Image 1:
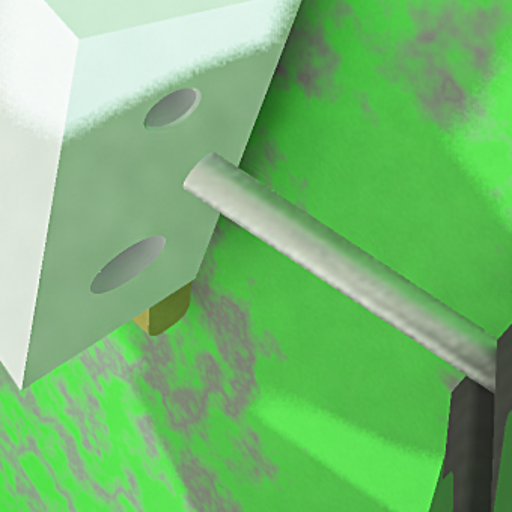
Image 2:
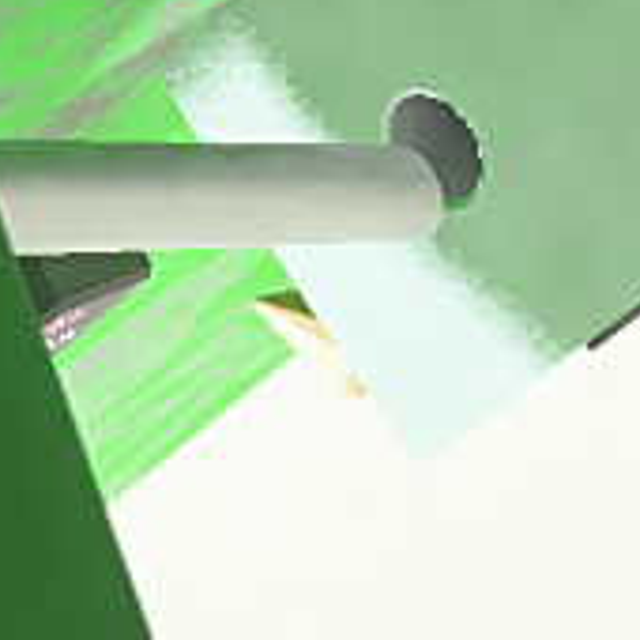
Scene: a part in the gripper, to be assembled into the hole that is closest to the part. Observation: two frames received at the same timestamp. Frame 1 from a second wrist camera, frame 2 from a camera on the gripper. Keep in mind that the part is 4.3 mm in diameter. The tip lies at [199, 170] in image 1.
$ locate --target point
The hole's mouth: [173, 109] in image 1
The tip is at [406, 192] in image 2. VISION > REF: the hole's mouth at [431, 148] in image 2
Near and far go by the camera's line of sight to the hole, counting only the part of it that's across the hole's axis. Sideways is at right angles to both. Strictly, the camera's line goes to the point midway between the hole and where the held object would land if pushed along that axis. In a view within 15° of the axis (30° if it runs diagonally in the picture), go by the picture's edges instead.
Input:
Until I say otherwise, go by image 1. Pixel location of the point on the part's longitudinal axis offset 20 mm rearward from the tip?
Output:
[363, 278]
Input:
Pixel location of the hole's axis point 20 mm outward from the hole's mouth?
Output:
[296, 243]
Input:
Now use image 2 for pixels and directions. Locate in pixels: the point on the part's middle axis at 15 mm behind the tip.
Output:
[206, 194]
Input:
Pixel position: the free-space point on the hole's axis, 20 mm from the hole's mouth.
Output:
[239, 259]
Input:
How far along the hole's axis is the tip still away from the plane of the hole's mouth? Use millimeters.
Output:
7 mm
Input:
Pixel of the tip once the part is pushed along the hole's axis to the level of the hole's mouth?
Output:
[466, 155]
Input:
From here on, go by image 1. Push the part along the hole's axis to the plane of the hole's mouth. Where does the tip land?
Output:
[158, 124]
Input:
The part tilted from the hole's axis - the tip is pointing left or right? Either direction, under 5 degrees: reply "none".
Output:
left
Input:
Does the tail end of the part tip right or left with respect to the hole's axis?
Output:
right
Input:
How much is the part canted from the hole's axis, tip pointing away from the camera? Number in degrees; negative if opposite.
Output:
-9
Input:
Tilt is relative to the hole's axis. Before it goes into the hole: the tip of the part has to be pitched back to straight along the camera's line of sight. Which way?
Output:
Away from the lens
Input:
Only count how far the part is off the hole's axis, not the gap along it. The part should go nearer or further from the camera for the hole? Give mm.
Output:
Nearer, 1 mm.
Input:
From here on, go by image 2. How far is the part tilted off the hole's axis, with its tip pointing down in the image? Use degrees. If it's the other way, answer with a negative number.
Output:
15
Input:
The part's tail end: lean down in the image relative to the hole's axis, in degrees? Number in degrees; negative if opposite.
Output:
-15
